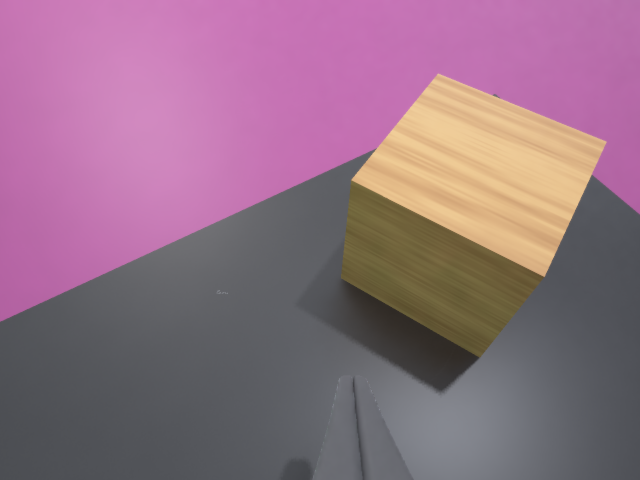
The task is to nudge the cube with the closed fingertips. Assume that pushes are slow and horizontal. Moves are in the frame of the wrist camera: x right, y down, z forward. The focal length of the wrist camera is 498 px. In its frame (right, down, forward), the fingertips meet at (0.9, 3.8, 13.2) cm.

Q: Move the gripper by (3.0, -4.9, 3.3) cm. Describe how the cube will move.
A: It slides, and turns clockwise by about 5° (seen from above).

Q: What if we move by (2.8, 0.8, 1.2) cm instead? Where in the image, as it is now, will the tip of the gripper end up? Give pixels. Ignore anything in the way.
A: (445, 399)
